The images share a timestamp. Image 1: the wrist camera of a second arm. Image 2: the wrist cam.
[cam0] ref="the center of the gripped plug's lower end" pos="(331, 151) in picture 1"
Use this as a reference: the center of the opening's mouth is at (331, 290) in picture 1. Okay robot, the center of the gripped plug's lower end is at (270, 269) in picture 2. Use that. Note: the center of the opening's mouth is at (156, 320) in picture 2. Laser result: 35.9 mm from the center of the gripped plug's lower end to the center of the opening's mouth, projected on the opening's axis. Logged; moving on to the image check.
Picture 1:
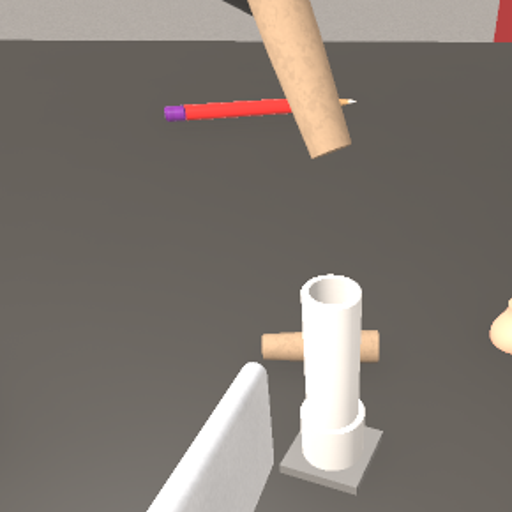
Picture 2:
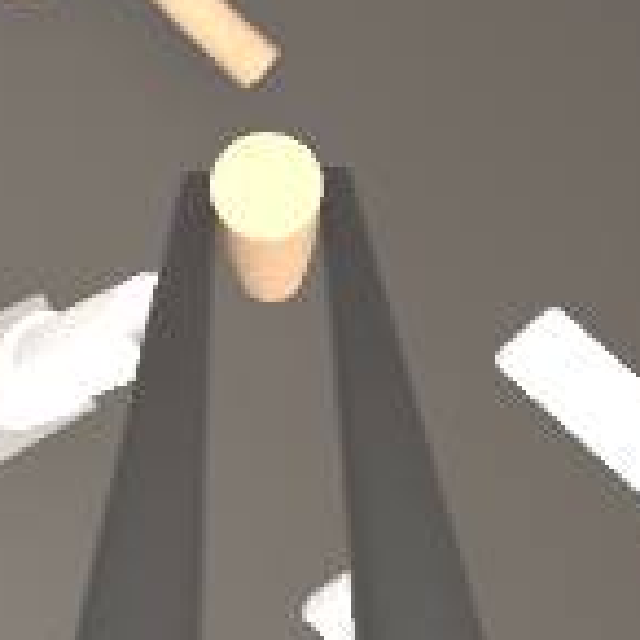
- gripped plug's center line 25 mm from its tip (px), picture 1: (288, 27)
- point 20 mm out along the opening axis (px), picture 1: (331, 219)
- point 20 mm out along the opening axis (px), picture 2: (217, 296)
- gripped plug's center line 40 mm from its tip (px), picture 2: (267, 192)
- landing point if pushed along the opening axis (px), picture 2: (154, 316)
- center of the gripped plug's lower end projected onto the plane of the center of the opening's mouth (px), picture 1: (332, 289)
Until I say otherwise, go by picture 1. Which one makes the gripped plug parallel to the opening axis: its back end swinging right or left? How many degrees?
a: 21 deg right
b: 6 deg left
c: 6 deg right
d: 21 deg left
a
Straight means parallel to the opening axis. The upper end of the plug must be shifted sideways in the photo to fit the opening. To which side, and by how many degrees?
Right, 21°
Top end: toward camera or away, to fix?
toward
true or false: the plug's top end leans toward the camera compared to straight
false
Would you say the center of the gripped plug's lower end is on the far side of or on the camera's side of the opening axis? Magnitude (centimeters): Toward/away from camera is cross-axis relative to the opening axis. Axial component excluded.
far side, 0.07 cm
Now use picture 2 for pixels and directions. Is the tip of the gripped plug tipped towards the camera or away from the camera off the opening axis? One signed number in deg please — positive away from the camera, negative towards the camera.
31
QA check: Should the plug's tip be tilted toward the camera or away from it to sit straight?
The tip should be tilted 31° toward the camera.
